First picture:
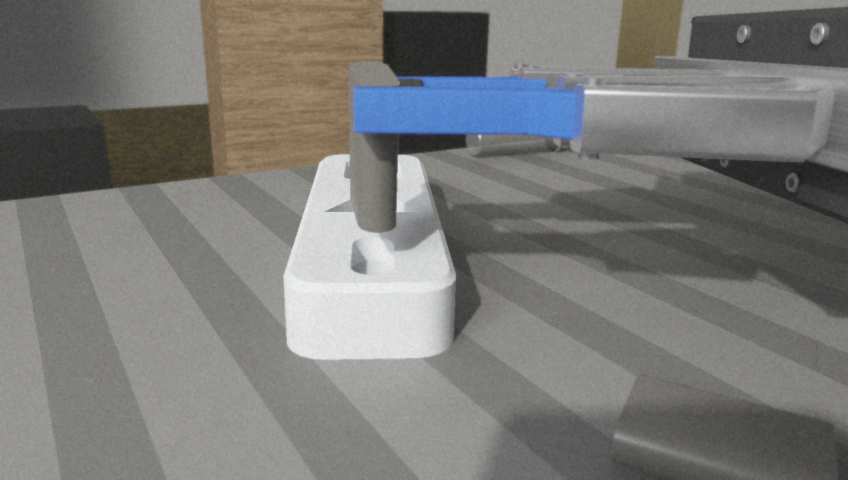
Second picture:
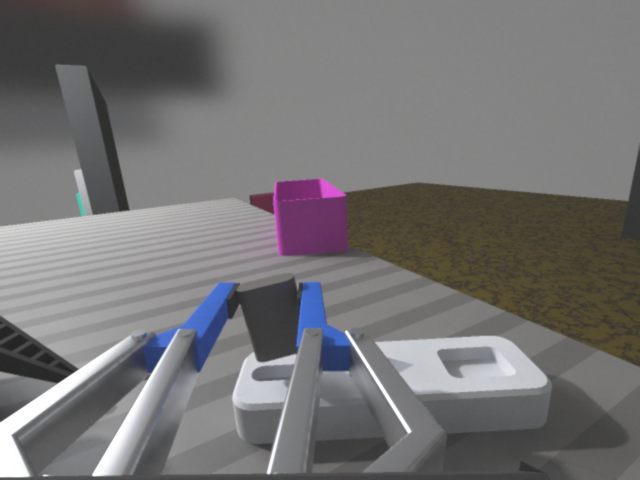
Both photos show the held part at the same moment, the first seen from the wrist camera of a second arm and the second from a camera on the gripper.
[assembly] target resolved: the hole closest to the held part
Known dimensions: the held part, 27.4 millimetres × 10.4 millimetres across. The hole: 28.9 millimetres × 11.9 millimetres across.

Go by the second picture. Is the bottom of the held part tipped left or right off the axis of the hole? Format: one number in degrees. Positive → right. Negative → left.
+8
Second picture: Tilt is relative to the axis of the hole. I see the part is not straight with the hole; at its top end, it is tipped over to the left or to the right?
It is tipped to the left.
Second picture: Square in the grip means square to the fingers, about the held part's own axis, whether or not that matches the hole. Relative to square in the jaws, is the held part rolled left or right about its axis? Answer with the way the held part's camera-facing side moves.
Right
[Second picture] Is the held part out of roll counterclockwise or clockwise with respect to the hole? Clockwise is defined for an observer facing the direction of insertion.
Counterclockwise
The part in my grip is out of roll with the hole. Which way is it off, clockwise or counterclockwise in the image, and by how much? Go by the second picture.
Counterclockwise, by 9°.
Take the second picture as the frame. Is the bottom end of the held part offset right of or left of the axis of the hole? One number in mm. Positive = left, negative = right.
-2.6
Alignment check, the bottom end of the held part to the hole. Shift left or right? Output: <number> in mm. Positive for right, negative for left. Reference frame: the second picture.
-2.6
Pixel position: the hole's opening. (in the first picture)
(372, 254)
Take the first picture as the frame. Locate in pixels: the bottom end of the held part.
(372, 210)
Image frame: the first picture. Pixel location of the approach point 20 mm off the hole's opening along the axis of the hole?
(372, 185)
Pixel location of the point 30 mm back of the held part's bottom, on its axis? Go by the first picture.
(373, 105)
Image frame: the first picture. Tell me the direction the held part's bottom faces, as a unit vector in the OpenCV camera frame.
[-0.04, 0.89, 0.45]
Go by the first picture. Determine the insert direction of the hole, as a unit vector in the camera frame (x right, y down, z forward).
[-0.02, 0.94, 0.33]
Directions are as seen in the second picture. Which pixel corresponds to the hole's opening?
(280, 372)
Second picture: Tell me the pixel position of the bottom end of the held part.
(283, 351)
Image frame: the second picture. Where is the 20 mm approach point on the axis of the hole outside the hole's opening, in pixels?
(276, 337)
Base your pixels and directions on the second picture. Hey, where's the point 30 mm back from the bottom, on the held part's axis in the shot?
(269, 297)
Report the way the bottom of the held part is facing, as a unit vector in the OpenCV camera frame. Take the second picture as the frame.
[0.19, 0.94, 0.28]
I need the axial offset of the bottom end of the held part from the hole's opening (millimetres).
12.1 mm
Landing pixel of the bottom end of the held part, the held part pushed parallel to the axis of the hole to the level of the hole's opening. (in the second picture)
(285, 371)
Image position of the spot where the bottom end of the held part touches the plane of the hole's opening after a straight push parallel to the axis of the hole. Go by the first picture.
(372, 251)
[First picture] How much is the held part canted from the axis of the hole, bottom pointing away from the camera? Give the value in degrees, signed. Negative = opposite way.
+8
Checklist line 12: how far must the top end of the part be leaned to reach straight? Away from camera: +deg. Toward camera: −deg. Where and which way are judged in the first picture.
8°
